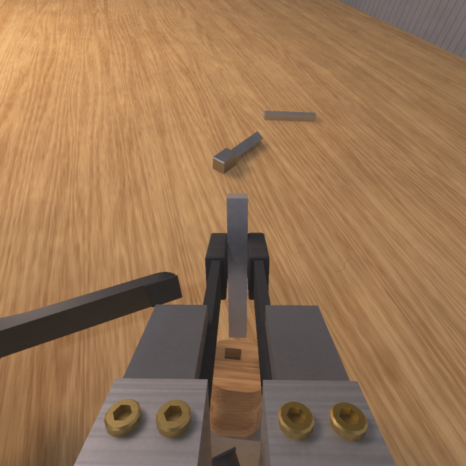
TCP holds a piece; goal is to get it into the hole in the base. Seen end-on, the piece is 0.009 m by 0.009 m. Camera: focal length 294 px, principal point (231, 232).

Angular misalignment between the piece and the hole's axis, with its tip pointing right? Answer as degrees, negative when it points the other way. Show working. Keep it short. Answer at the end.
Tip at (237, 331)
50 mm back along its center line: (237, 243)
If it were straight, that would be at (250, 240)
The difference has a component of 12.1 px left
At about 2.13 px/mm, that's 12.1 / 2.13 = 5.7 mm
Its rear end leans asin(5.7 / 50) = 7° that way, so its tip points right
Answer: +7

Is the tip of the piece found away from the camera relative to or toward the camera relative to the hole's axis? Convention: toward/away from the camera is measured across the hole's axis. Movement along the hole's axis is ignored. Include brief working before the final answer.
Tip at (237, 331), hole at (233, 353)
Gap along the axis ≈ 17.4 mm
Pushed straight in, it lands at (233, 360)
Its miss has a component of 5.9 px toward the camera
Scale that way ≈ 1.22 px/mm
Offset = 5.9 / 1.22 = 4.8 mm
Answer: toward

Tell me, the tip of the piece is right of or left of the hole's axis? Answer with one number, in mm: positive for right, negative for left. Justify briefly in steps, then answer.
Tip at (237, 331), hole at (233, 353)
Gap along the axis ≈ 17.4 mm
Pushed straight in, it lands at (233, 360)
Its miss has a component of 1.6 px right
Scale that way ≈ 1.84 px/mm
Offset = 1.6 / 1.84 = 0.9 mm
Answer: +0.9

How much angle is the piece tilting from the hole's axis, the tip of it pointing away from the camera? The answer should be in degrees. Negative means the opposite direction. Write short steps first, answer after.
If it were straight, the piece would be seen about 57° from end-on
It's seen about 51° from end-on
Its rear end leans 57 - 51 = 6° toward the camera, so its tip points away from the camera
Answer: +6
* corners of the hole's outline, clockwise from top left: (225, 347), (241, 349), (241, 360), (224, 358)
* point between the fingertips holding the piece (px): (237, 251)
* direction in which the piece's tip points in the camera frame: [0.01, 0.94, 0.35]
